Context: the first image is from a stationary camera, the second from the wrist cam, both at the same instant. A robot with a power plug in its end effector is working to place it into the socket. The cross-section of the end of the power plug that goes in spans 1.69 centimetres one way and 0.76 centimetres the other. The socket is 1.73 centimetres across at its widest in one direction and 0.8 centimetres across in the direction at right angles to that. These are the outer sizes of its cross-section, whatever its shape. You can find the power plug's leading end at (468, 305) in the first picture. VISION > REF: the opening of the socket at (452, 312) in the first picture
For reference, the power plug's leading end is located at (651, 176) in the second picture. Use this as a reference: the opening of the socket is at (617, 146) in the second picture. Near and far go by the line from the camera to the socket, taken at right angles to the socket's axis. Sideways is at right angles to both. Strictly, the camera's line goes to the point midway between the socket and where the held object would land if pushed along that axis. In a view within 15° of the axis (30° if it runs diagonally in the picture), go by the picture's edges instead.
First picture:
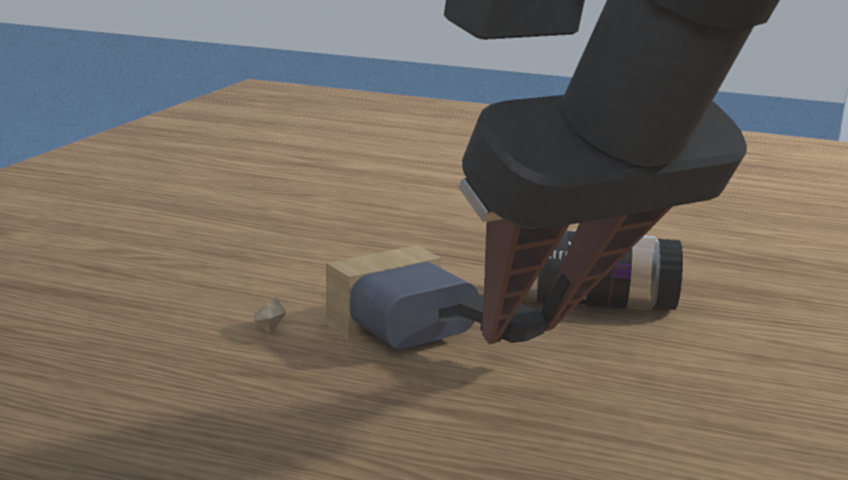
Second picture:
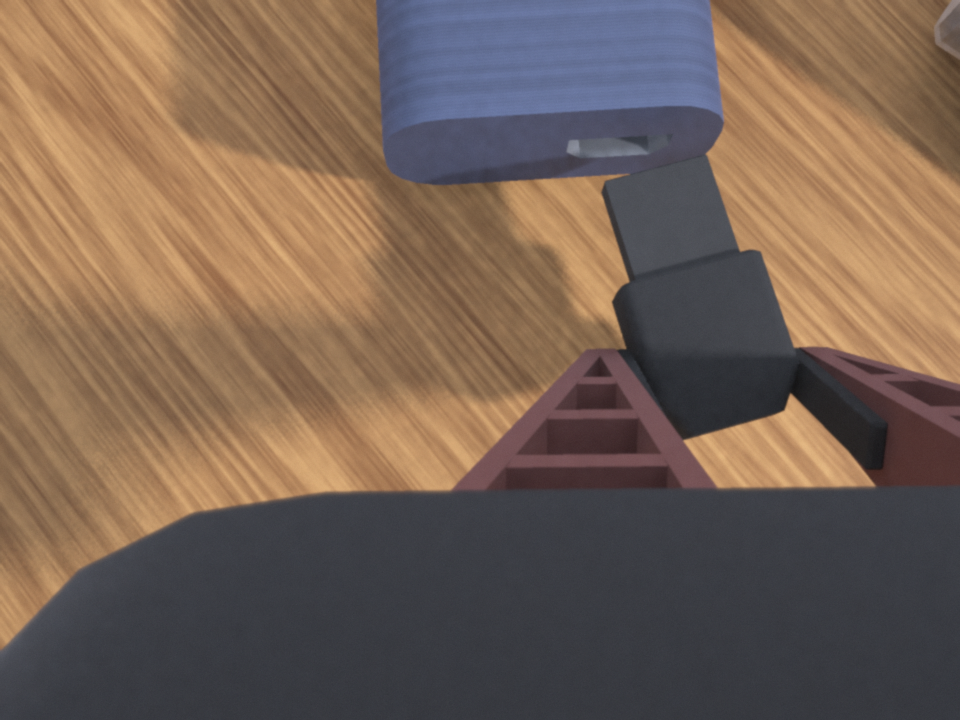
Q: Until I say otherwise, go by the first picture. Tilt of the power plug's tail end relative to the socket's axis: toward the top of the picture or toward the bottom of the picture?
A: up

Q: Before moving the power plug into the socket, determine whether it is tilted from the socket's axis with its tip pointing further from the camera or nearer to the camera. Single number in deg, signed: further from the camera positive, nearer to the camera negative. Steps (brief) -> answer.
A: If it were straight, the power plug would be seen about 44° from end-on
It's seen about 54° from end-on
Its tail end leans 54 - 44 = 10° further from the camera, so its tip points nearer to the camera
Answer: -10
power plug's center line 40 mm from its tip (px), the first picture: (532, 329)
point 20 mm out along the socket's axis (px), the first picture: (476, 326)
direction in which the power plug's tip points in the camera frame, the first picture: [-0.73, -0.24, 0.64]
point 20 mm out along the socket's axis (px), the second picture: (628, 260)
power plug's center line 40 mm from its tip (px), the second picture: (729, 413)
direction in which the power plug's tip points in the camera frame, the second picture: [-0.27, -0.95, 0.19]
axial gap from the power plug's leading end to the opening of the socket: 7.9 mm
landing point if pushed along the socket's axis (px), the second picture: (646, 130)
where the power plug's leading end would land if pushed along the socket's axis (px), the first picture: (459, 300)
